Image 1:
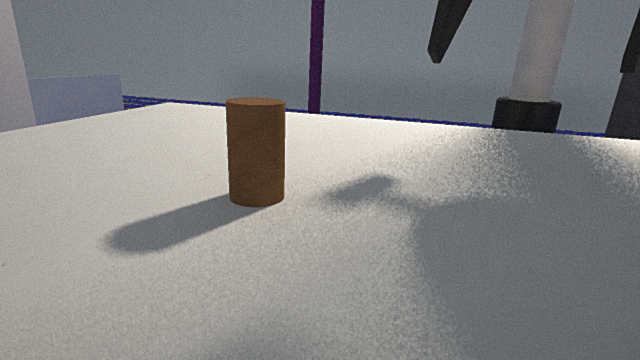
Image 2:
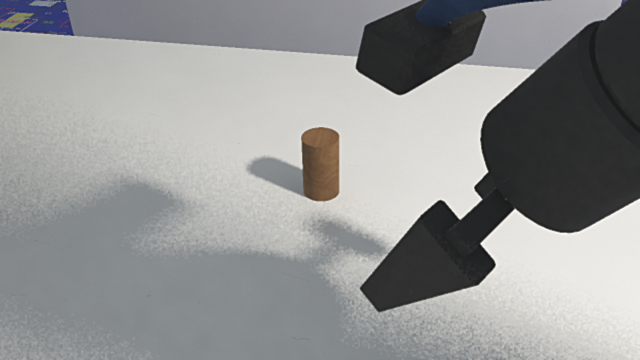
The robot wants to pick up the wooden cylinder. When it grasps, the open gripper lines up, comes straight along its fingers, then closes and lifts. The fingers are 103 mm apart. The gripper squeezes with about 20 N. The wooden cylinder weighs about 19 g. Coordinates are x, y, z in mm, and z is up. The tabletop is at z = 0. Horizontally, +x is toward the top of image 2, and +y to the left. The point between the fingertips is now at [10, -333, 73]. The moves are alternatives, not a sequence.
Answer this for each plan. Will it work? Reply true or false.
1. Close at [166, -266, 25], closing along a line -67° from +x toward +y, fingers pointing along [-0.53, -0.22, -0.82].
true
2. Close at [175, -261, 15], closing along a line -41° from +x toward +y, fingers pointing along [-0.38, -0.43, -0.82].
false
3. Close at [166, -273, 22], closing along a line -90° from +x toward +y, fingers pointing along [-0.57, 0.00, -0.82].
true
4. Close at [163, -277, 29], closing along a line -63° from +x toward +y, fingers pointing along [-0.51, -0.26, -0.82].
true
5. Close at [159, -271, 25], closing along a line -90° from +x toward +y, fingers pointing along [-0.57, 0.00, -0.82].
true
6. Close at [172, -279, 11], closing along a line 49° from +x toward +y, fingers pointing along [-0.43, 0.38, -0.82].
false
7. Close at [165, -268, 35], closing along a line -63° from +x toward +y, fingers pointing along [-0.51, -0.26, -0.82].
true
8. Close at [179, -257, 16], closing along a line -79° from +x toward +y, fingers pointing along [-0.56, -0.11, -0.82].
false
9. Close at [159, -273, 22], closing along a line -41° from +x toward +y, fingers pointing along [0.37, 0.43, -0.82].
true
